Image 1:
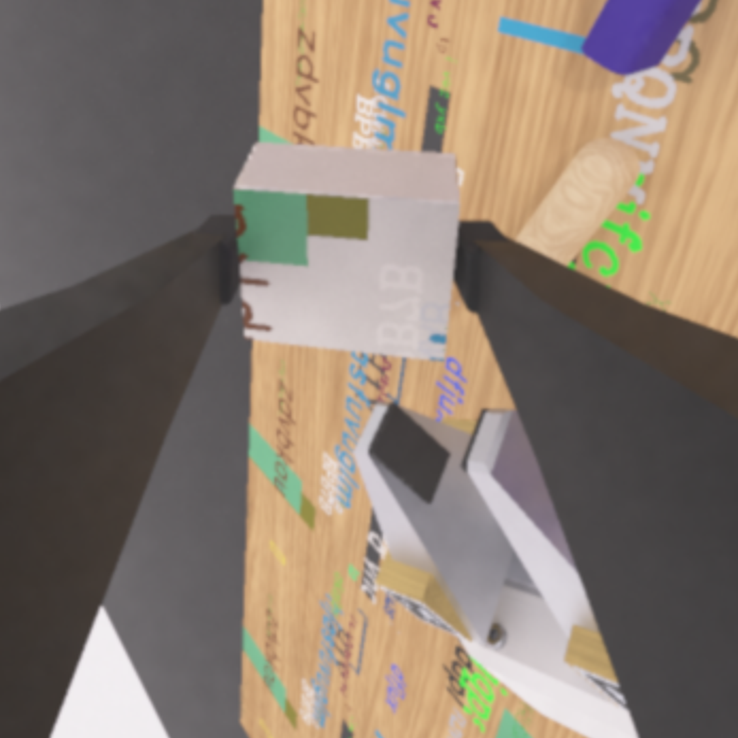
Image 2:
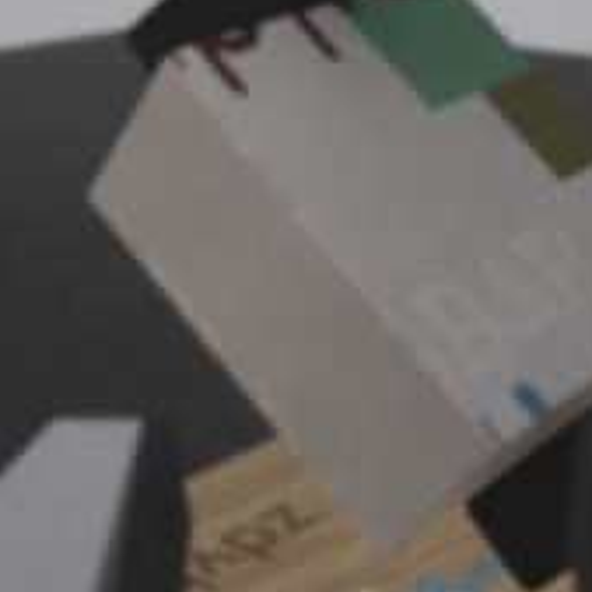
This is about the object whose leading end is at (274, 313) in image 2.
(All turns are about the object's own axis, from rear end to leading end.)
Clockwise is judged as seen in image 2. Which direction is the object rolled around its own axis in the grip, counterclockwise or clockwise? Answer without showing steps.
counterclockwise

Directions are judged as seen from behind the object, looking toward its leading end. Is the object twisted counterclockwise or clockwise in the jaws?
clockwise
